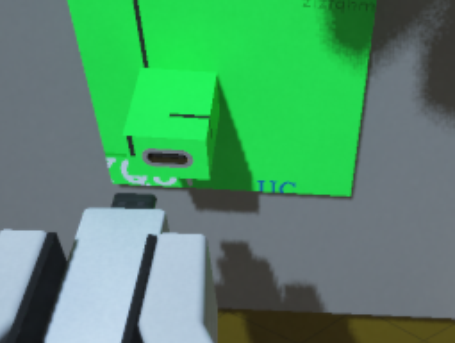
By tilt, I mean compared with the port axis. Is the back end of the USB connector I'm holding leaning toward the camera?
Yes.
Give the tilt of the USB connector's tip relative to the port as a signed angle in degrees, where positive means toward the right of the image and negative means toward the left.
+2°
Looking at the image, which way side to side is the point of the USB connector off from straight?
Right
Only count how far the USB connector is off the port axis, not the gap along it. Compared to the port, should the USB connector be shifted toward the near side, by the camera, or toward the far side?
Toward the far side, 2.0 mm.
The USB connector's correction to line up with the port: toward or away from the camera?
Away
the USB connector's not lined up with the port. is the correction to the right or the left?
to the right
